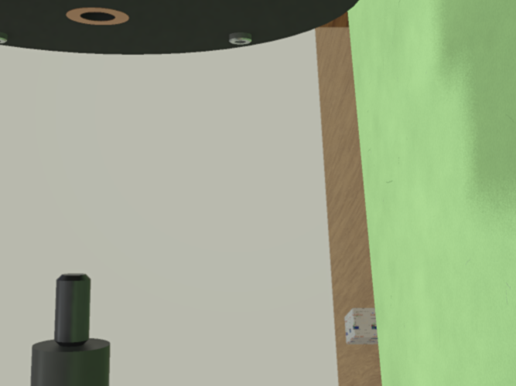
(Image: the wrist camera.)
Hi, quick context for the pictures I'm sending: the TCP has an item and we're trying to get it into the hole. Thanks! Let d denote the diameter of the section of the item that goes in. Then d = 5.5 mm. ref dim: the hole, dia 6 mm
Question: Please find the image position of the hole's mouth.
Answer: (97, 16)

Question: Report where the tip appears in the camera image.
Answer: (73, 274)

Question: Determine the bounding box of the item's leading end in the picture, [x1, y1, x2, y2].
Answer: [61, 273, 85, 275]

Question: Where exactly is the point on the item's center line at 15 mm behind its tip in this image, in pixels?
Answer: (70, 370)

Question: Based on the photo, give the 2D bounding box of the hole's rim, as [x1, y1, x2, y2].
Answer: [80, 11, 115, 21]

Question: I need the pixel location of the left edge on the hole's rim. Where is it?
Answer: (80, 15)

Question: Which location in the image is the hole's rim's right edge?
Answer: (115, 17)

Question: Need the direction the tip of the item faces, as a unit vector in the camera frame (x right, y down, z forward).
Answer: [0.00, -0.99, 0.14]

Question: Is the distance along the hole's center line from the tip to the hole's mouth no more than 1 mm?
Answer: No

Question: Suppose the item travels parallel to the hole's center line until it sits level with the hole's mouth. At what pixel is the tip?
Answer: (82, 16)
